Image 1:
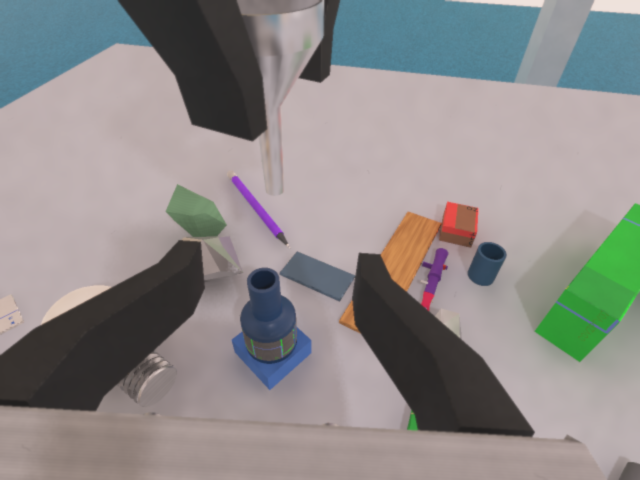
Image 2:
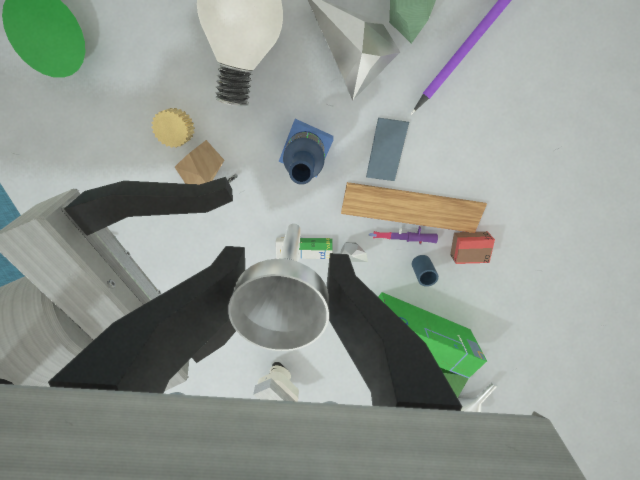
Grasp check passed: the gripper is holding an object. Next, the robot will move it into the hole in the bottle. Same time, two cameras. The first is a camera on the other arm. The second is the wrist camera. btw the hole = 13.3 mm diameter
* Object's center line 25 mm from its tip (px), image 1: [270, 135]

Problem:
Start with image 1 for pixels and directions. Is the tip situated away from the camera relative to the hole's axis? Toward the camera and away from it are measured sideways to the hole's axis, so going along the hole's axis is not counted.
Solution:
No
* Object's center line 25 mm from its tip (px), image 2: [289, 253]
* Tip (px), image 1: [274, 190]
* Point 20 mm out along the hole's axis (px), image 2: [299, 182]
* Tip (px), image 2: [293, 229]
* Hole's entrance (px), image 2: [301, 172]
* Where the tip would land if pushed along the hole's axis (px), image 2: [301, 188]
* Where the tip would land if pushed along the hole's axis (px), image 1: [283, 287]

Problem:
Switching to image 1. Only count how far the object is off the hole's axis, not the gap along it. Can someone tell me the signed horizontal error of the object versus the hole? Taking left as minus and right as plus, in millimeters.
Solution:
+10.0 mm
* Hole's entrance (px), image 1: [263, 279]
